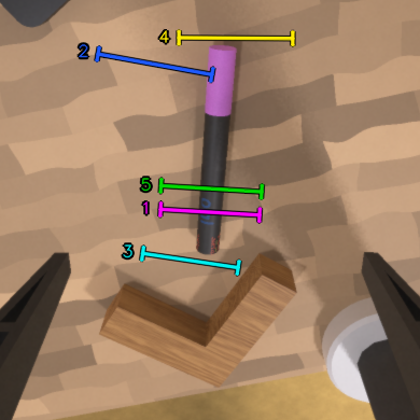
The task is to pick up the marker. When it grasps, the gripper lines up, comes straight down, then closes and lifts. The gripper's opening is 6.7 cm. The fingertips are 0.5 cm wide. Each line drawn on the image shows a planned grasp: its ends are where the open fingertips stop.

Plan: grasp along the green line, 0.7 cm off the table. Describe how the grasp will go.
It's held firmly, and lifts cleanly.
